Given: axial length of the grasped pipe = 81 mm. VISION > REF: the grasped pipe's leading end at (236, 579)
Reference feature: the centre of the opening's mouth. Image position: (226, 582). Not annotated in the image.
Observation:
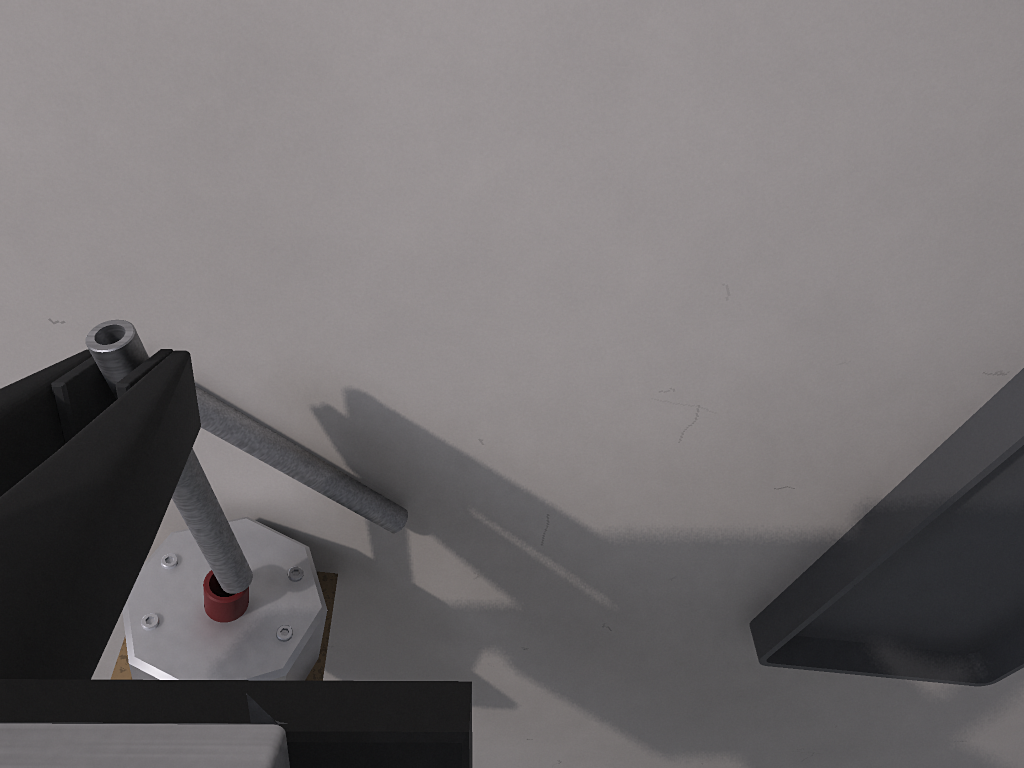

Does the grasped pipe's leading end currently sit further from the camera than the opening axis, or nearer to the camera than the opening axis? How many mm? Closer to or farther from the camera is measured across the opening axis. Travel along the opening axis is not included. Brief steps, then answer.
Tip at (236, 579), opening at (226, 582)
Gap along the axis ≈ 4.1 mm
Pushed straight in, it lands at (236, 587)
Its miss has a component of 6.2 px nearer to the camera
Scale that way ≈ 3.74 px/mm
Offset = 6.2 / 3.74 = 1.7 mm
So: nearer, 1.7 mm

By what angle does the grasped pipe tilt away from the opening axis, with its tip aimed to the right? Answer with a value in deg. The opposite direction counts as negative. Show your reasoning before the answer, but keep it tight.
Tip at (236, 579)
50 mm back along its center line: (170, 451)
If it were straight, that would be at (237, 450)
The difference has a component of 67.5 px to the left
At about 5.65 px/mm, that's 67.5 / 5.65 = 11.9 mm
Its back end leans asin(11.9 / 50) = 14° that way, so its tip points to the right
So: 14

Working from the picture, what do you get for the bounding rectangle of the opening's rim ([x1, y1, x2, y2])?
[209, 567, 243, 597]

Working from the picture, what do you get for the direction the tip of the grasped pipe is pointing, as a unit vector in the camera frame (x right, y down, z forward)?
[-0.02, 0.68, 0.74]
